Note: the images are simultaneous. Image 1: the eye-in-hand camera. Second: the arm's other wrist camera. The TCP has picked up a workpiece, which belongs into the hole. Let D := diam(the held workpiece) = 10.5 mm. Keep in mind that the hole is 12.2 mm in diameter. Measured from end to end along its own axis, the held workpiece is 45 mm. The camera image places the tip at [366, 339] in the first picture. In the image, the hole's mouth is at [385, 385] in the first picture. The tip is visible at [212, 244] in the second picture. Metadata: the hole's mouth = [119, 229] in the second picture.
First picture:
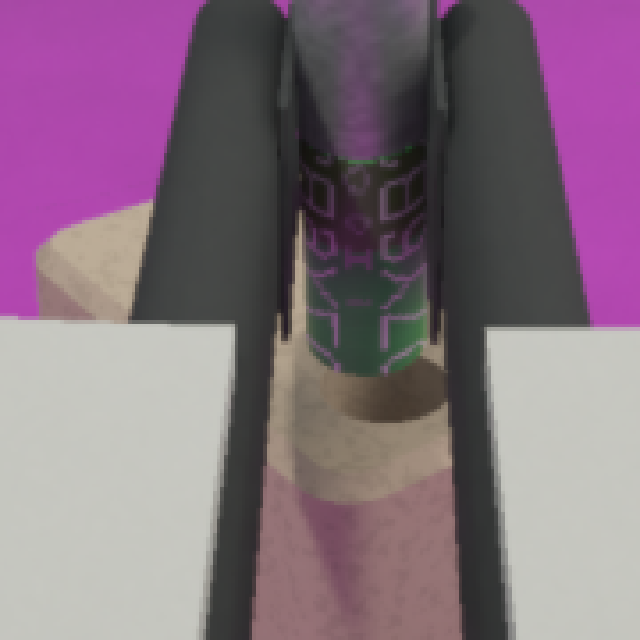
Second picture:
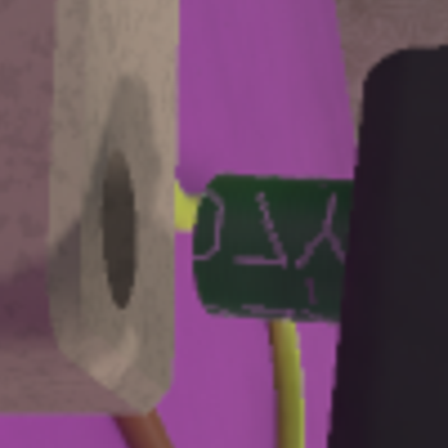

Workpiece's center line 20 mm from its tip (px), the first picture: [363, 157]
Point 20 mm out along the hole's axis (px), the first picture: [389, 195]
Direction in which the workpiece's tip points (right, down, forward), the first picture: [0.01, 0.89, 0.46]
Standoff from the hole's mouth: 7.9 mm
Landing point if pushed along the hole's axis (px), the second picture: [107, 246]
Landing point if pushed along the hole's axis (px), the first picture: [365, 412]

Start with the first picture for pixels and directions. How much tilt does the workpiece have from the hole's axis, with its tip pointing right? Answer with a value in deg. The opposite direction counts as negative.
1

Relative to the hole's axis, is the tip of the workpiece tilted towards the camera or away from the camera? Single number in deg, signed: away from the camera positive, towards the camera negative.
9

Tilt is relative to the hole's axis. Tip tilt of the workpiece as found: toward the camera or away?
As found, the tip is tilted 9° away from the camera.

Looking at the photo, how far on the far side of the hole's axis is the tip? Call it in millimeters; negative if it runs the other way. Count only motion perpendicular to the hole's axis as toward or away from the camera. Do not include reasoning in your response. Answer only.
-4.4
